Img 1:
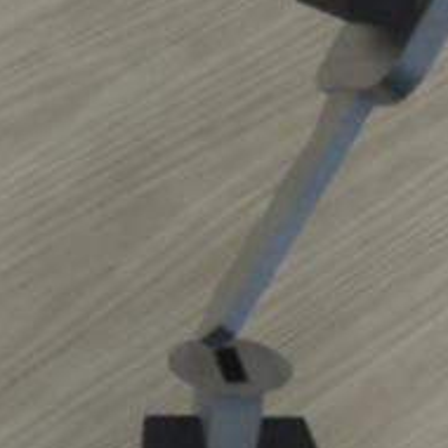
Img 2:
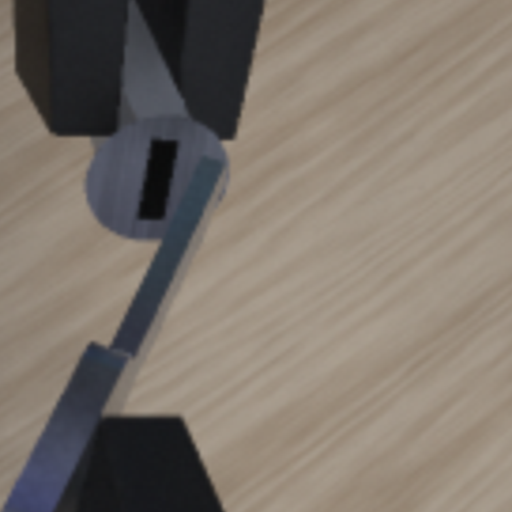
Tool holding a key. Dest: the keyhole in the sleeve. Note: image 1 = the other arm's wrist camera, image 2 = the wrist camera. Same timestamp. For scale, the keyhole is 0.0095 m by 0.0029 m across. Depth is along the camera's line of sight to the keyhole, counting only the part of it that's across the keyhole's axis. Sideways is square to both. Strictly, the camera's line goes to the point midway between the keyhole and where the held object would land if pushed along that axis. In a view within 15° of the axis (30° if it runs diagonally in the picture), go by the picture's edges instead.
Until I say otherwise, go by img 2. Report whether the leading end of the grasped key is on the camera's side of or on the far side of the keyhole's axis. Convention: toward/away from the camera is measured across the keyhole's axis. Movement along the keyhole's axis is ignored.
camera's side

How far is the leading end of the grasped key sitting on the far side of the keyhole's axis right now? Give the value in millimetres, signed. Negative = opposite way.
-1.5

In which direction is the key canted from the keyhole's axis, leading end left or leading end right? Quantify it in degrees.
right, 32°

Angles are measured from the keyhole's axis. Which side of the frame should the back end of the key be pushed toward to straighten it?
Right
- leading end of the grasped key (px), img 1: (204, 343)
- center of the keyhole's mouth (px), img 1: (230, 364)
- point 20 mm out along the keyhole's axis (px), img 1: (245, 200)
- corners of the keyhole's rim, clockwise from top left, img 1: (211, 346), (234, 346), (250, 383), (224, 383)
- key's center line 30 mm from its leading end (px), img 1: (342, 112)
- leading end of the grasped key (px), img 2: (215, 172)
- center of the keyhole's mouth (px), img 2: (157, 179)
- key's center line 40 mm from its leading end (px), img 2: (65, 485)
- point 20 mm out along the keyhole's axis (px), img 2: (205, 305)
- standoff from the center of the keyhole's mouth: 4.6 mm
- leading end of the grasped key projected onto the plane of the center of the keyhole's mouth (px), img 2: (203, 146)
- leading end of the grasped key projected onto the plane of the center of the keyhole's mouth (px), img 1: (201, 380)
